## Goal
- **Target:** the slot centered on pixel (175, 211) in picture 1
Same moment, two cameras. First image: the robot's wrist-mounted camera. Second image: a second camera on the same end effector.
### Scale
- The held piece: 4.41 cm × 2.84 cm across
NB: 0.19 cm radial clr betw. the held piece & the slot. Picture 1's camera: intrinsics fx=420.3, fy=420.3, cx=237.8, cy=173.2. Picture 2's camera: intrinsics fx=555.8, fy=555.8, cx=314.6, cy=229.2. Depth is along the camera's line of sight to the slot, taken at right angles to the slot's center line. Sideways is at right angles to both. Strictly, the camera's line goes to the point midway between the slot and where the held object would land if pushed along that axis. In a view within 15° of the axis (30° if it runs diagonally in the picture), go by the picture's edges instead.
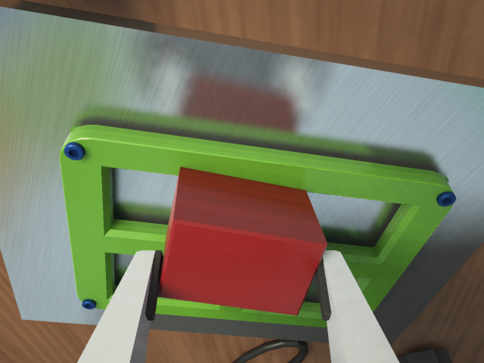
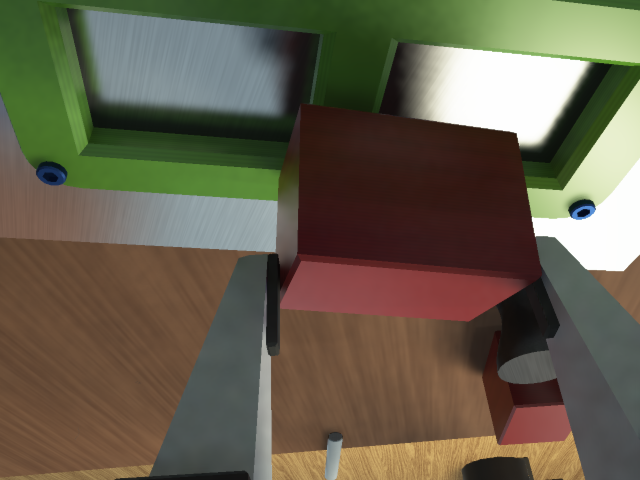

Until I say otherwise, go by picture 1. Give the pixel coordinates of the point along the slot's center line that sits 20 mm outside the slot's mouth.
[169, 256]
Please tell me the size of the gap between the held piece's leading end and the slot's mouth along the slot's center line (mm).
3.6 mm
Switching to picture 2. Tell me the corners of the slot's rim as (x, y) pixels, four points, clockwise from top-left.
[399, 48], [635, 71], [558, 184], [365, 170]
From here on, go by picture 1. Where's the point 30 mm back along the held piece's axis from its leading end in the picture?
[240, 268]
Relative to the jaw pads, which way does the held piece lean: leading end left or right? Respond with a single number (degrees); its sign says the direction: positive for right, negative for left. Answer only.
-3.6
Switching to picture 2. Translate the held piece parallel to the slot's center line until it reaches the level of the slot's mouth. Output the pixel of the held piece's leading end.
[387, 143]
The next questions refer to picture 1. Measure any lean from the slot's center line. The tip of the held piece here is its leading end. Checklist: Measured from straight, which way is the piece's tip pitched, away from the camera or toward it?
The tip is pitched 13.8° away from the camera.
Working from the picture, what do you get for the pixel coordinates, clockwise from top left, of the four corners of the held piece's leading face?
[182, 168], [302, 190], [280, 250], [168, 232]
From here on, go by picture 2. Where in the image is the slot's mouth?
[489, 124]
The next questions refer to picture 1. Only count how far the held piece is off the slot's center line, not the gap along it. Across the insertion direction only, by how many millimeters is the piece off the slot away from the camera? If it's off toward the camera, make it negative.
-5.6 mm
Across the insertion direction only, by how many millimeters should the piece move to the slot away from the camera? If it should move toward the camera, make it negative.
+5.6 mm
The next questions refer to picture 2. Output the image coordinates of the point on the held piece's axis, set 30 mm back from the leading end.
[396, 285]
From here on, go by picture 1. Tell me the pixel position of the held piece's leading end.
[234, 211]
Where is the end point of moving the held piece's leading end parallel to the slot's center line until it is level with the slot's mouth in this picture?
[234, 204]
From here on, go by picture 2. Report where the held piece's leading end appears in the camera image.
[389, 154]
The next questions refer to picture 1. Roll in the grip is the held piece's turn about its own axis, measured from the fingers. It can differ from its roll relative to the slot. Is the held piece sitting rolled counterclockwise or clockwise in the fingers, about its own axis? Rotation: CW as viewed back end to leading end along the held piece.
clockwise
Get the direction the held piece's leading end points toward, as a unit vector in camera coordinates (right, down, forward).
[-0.06, -0.47, 0.88]
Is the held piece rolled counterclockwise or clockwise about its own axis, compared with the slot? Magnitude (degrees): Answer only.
clockwise, 4.0°
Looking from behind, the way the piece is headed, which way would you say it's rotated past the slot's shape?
Clockwise.
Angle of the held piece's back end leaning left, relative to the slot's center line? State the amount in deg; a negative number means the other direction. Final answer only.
-1.5
